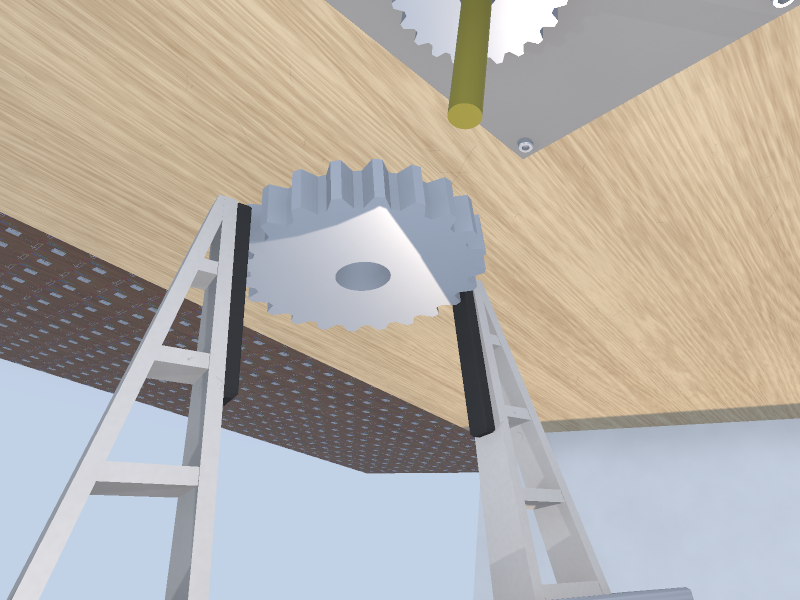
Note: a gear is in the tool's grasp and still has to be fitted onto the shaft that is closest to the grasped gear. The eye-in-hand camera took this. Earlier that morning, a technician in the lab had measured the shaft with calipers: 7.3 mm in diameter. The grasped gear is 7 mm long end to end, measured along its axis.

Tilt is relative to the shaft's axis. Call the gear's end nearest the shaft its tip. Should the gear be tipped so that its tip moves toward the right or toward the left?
Its tip should move toward the right.
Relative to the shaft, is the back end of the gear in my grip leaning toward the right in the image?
Yes
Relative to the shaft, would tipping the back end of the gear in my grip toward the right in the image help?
No
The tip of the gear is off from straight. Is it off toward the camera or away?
away
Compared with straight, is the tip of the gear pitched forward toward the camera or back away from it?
The tip is pitched back away from the camera.
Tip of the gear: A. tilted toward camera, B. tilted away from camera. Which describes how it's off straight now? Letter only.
B
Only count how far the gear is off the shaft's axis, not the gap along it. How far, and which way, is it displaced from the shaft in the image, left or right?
16.4 mm left
